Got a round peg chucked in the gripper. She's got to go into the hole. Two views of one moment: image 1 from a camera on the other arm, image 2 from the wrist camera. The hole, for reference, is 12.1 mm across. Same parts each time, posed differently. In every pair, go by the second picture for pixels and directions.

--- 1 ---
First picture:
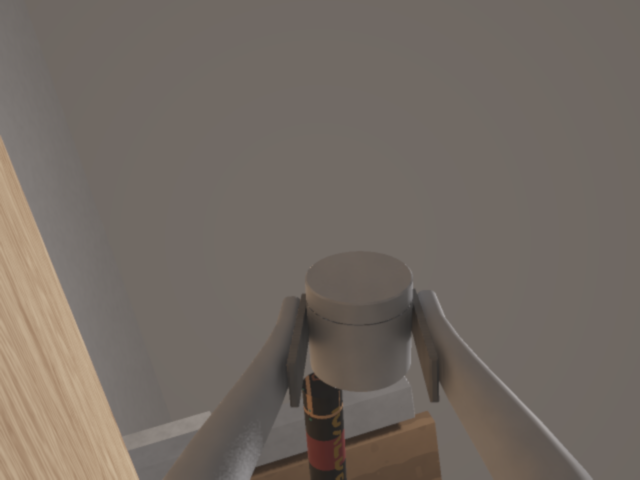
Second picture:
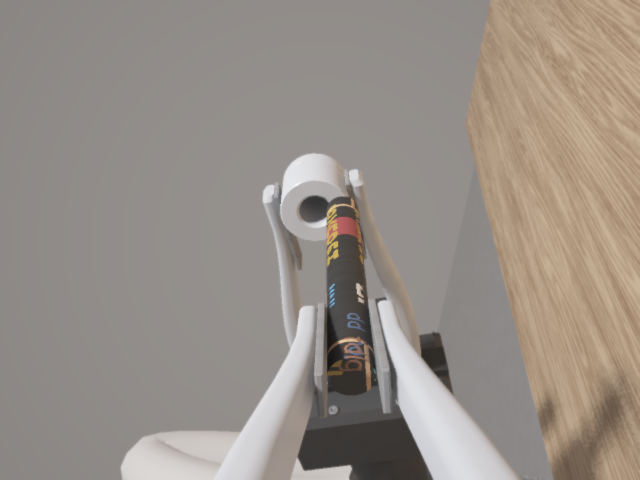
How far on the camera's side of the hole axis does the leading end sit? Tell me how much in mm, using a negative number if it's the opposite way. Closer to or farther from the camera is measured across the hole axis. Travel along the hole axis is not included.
5.8
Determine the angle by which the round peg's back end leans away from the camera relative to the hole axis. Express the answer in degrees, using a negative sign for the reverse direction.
-1.3
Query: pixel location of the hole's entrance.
[315, 211]
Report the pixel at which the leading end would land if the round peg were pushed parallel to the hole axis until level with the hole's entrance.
[341, 196]
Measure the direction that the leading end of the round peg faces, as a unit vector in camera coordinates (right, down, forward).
[0.01, -0.48, 0.87]

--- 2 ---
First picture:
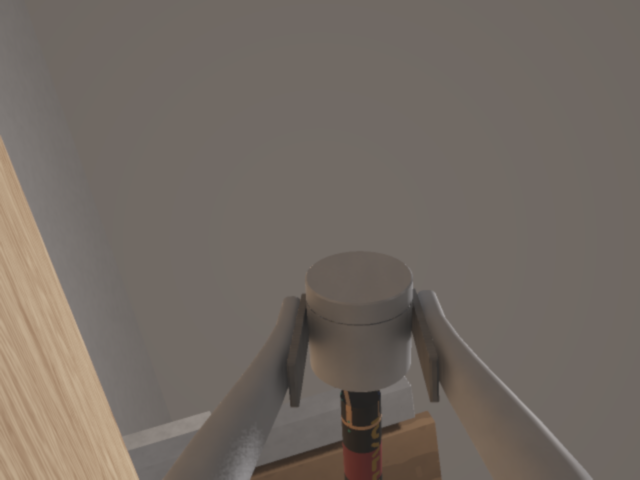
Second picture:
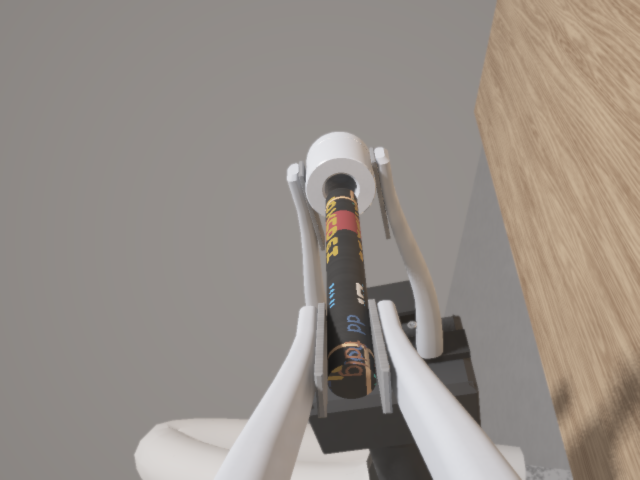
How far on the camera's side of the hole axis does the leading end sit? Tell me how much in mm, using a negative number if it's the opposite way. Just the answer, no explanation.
1.6
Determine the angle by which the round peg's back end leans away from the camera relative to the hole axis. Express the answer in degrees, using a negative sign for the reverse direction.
1.1
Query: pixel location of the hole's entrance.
[340, 189]
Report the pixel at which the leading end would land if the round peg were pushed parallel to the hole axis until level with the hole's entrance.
[340, 185]
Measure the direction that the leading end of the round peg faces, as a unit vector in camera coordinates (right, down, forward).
[0.00, -0.53, 0.85]

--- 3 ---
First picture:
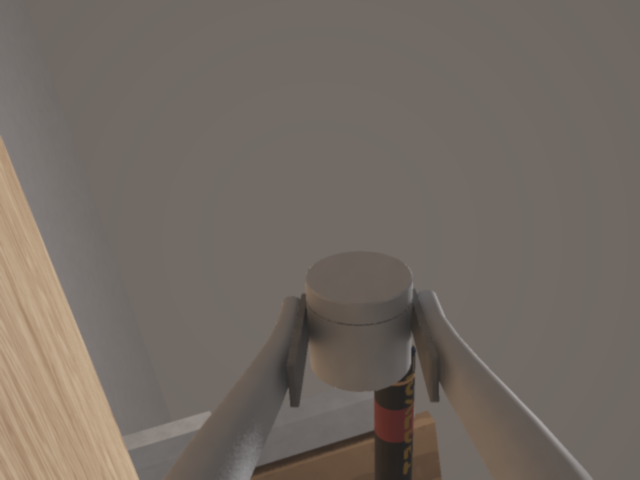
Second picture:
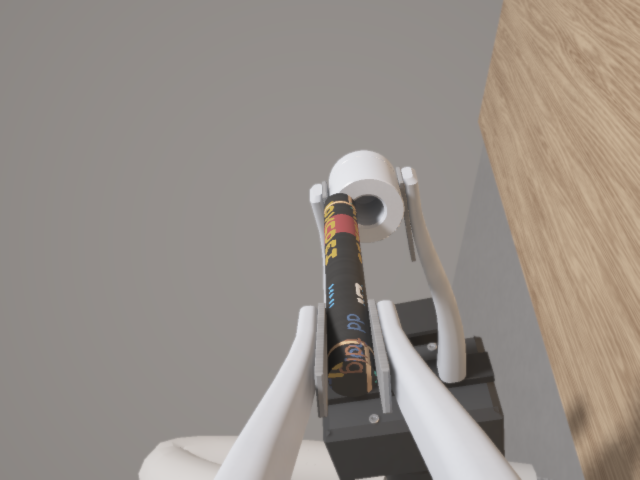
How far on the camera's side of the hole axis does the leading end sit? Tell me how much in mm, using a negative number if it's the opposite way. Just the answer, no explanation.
3.2
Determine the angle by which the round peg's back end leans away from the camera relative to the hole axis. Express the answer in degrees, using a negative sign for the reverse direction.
0.0
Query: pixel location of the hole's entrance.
[367, 211]
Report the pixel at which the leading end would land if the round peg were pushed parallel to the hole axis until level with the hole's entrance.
[339, 207]
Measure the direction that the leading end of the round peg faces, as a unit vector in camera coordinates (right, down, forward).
[-0.01, -0.50, 0.86]

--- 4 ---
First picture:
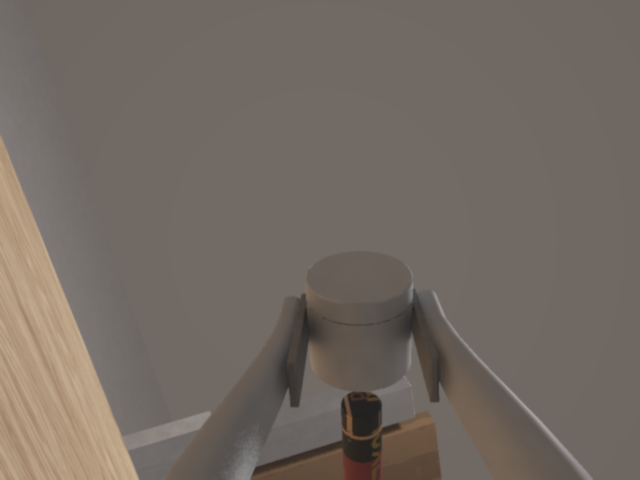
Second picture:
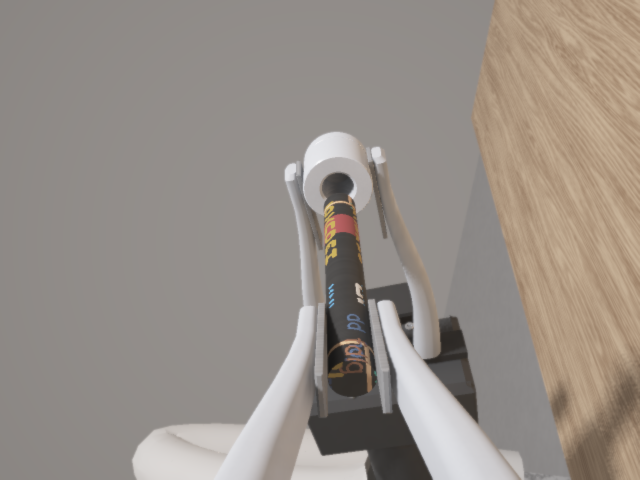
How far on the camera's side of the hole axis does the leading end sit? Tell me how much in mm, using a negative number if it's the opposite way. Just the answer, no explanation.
0.0
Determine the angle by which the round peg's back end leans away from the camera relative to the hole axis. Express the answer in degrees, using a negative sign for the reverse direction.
0.0
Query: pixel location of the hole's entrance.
[338, 188]
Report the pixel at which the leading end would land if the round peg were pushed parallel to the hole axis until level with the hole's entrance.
[338, 188]
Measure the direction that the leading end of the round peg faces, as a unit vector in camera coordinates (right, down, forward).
[-0.01, -0.50, 0.86]
